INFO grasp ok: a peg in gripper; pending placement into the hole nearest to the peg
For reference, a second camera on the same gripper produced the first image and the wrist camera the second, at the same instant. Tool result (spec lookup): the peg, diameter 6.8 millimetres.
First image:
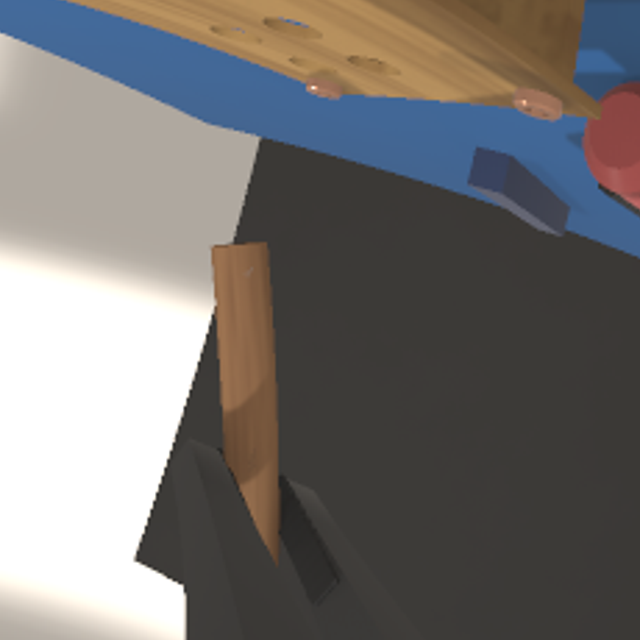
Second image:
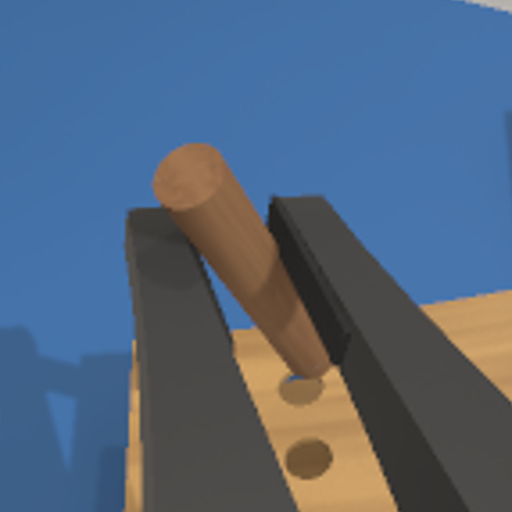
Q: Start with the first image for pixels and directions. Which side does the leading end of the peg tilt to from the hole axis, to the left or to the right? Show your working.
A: Leading end at (238, 243)
30 mm back along its center line: (252, 486)
If it were straight, that would be at (169, 471)
The difference has a component of 82.4 px to the right
At about 7.8 px/mm, that's 82.4 / 7.8 = 10.6 mm
Its back end leans asin(10.6 / 30) = 21° that way, so its leading end points to the left
=> left
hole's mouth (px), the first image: (292, 28)
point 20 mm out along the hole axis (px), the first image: (253, 190)
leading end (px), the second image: (312, 354)
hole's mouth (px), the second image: (308, 458)
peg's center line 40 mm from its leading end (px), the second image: (204, 199)
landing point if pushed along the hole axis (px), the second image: (308, 458)
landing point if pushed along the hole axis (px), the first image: (292, 28)
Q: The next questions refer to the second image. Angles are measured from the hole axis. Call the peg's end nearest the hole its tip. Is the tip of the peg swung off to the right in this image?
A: Yes.
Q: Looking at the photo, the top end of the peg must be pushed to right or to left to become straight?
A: right
